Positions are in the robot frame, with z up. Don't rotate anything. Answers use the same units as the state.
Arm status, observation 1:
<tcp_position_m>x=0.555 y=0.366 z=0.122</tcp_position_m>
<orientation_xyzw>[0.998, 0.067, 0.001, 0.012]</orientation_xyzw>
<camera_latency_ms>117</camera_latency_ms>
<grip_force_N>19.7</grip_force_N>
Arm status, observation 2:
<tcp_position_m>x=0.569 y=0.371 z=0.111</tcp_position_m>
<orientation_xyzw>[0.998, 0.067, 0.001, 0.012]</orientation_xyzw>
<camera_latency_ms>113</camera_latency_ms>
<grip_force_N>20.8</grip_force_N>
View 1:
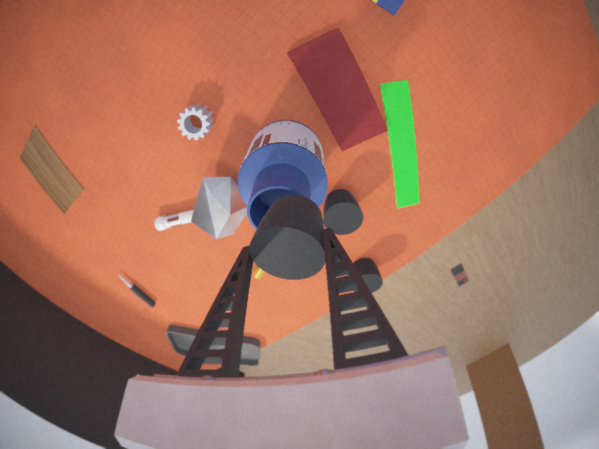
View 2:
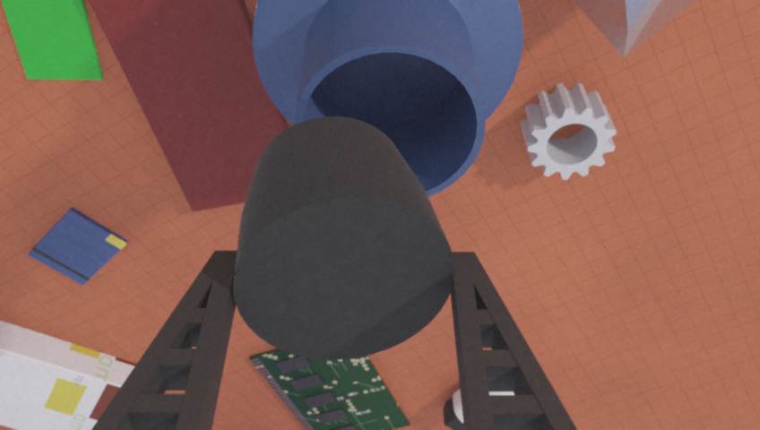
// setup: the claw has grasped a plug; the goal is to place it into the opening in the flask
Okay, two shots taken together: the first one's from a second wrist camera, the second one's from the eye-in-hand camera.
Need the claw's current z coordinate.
0.111 m
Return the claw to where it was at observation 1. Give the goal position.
x=0.555 y=0.366 z=0.122
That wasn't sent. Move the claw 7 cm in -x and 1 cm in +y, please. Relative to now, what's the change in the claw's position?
x=-0.070 y=0.010 z=0.000
